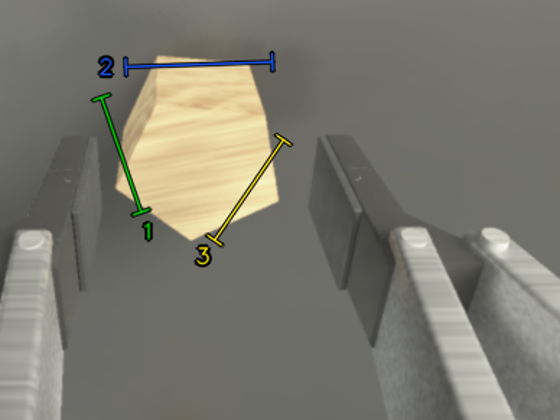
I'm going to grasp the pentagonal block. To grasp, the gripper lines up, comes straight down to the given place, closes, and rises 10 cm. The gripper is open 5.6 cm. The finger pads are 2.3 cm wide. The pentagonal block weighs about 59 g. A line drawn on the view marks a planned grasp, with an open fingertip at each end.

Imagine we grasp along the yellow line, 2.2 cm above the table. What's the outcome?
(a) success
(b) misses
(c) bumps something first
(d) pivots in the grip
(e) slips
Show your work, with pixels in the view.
Open fingertips: (214, 240) and (283, 139)
Way in: a finger hits the pentagonal block at (267, 156).
Answer: c
